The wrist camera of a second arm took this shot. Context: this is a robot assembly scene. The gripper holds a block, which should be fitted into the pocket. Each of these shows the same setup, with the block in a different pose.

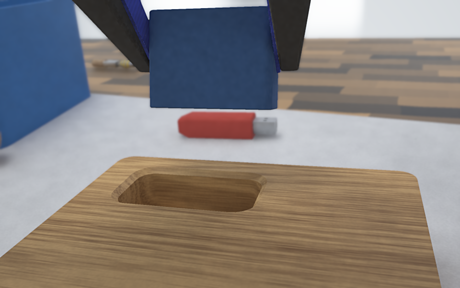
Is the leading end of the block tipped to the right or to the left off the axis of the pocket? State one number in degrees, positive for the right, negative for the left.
-5
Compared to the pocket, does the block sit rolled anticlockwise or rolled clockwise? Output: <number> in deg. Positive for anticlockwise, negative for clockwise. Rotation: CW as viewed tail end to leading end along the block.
3
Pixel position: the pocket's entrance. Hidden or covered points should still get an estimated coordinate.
(189, 187)

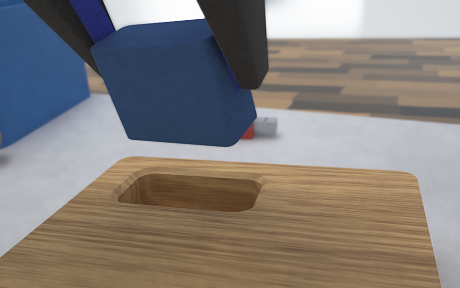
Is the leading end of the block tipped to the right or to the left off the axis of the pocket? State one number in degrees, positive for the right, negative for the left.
12
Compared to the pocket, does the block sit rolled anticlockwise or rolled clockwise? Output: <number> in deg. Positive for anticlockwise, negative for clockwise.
-14
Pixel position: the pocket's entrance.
(189, 187)

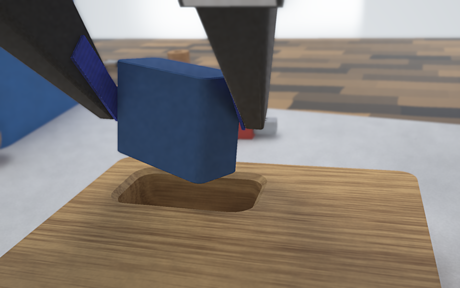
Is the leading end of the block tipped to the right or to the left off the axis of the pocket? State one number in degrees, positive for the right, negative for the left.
-8
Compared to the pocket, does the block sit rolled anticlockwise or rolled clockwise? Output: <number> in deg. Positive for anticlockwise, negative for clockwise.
-25
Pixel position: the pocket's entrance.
(189, 187)

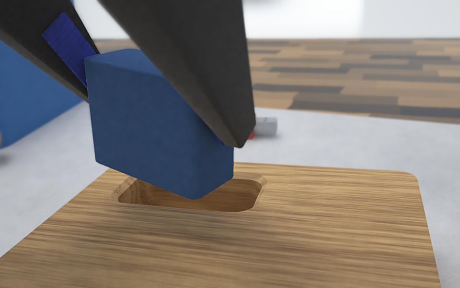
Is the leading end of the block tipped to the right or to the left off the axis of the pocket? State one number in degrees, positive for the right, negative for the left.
-4
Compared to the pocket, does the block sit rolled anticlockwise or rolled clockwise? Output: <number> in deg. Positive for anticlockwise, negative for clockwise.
-20
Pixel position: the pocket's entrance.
(189, 187)

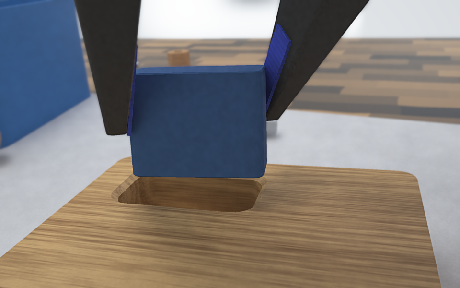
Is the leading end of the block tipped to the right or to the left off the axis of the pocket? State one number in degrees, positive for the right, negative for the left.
-2
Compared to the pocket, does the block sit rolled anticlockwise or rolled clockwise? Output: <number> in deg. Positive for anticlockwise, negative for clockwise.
8
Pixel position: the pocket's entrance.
(189, 187)

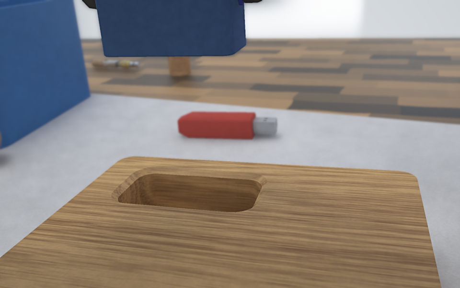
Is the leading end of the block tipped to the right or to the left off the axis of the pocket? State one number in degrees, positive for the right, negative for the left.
0
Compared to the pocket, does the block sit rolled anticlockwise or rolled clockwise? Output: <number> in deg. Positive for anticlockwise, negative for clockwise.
0
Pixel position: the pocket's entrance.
(189, 187)

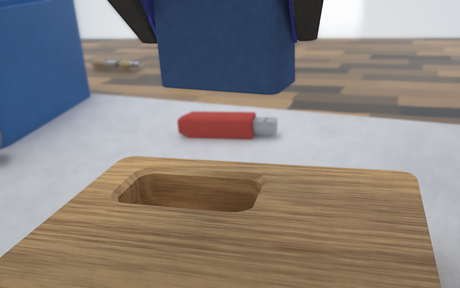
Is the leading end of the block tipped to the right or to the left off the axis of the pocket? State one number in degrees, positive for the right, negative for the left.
0
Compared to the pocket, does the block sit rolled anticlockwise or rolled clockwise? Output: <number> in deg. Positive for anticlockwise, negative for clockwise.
-11
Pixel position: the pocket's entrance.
(189, 187)
